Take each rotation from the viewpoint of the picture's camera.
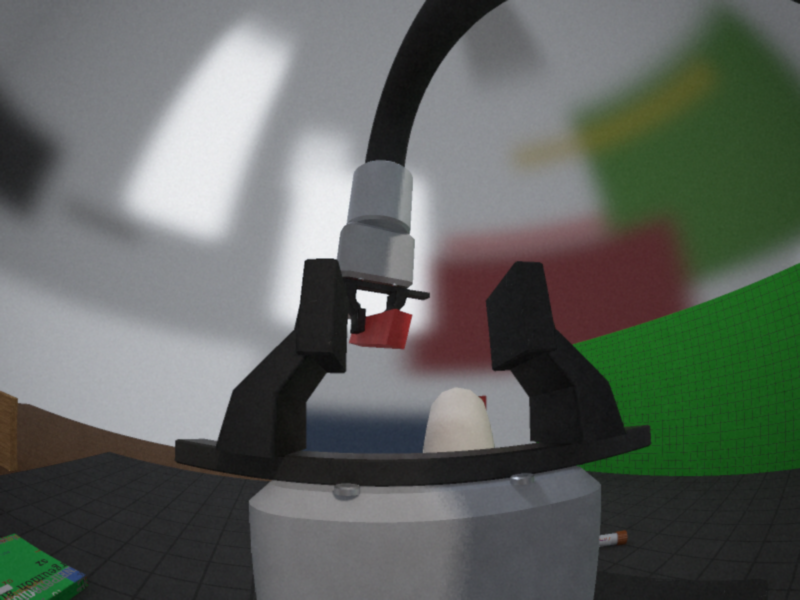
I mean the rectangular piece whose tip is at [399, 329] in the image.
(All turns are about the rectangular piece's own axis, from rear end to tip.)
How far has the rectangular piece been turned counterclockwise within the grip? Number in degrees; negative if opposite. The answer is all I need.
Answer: -9.5
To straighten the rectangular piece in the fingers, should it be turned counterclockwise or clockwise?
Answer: counterclockwise
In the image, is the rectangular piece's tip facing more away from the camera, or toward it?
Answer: toward
